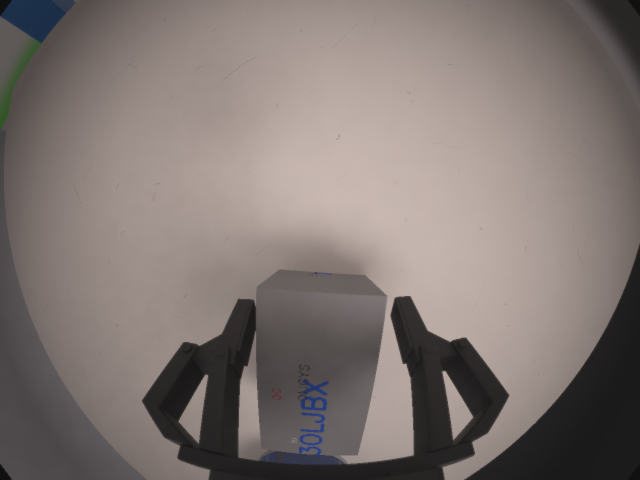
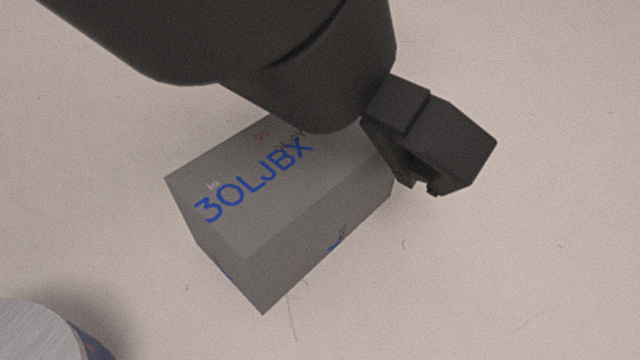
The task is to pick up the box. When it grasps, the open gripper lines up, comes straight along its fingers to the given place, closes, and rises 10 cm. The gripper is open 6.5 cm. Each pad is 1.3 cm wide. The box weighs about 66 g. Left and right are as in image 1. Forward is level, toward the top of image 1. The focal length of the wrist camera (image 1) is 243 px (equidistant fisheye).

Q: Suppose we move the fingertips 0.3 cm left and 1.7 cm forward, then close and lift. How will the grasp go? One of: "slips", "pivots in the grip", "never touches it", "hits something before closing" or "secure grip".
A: secure grip
